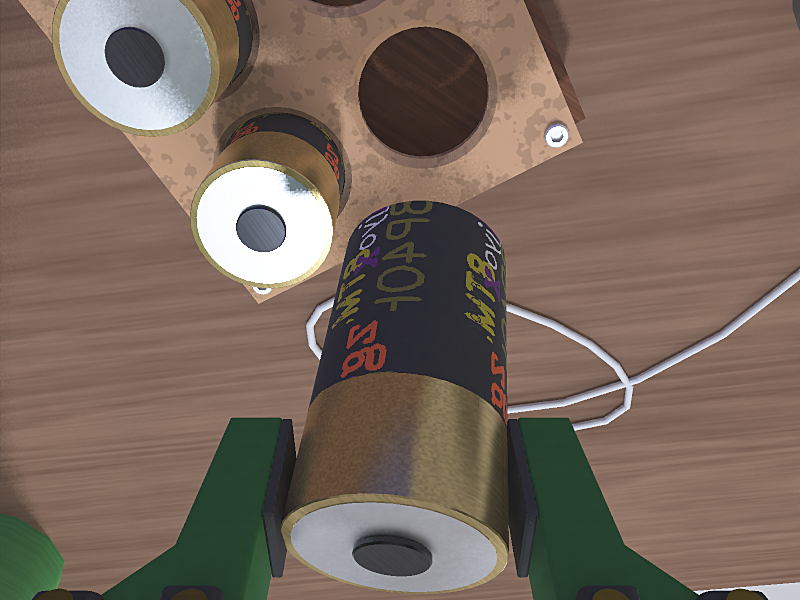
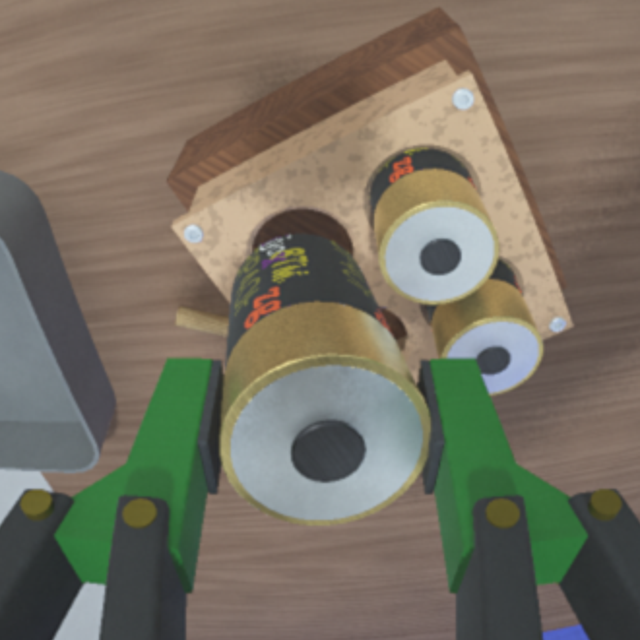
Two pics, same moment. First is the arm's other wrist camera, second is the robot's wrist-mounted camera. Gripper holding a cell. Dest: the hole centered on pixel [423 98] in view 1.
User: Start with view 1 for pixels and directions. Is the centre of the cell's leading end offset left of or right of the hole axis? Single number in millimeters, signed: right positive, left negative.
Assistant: -2.8

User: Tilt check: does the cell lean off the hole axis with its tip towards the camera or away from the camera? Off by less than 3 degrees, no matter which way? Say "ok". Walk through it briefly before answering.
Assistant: If it were straight, the cell would be seen about 29° from end-on
It's seen about 43° from end-on
Its tail end leans 43 - 29 = 14° away from the camera, so its tip points towards the camera
=> towards

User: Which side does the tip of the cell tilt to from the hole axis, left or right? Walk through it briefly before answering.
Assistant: Tip at (425, 263)
50 mm back along its center line: (400, 482)
If it were straight, that would be at (436, 432)
The difference has a component of 42.3 px left
At about 6.7 px/mm, that's 42.3 / 6.7 = 6.3 mm
Its tail end leans asin(6.3 / 50) = 7° that way, so its tip points right
=> right

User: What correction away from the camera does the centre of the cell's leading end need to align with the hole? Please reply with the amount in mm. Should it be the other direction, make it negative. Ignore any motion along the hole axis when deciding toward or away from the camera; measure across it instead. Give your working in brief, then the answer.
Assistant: View 1: tip at (425, 263), hole at (423, 98)
View 2: tip at (299, 298), hole at (302, 256)
Let g be the gap along the axis, d the offset away from view 1's camera, and s the offset to the right in view 1
s ≈ -2.8 mm
In view 1 it looks 32.5 mm out along the axis: 0.26 g + 0.96 d + 0.03 s = 32.5
In view 2 it looks 10.2 mm out along the axis: 0.54 g - 0.83 d + 0.13 s = 10.2
Solving: g = 50.6 mm, d = 20.2 mm
=> -20.2

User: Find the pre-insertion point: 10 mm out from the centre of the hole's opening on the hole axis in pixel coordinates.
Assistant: (424, 109)

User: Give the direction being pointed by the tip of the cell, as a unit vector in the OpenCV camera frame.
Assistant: [0.10, -0.72, 0.69]

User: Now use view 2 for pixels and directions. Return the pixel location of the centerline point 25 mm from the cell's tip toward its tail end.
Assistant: (308, 345)

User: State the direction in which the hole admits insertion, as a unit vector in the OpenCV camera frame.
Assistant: [0.00, -0.53, 0.85]

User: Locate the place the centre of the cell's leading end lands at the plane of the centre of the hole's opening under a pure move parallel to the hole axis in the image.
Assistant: (304, 201)

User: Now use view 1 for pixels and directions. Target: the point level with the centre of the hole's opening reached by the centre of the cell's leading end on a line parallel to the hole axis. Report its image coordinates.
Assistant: (419, 173)

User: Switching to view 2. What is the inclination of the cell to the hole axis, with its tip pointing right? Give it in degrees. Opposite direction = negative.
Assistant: -5
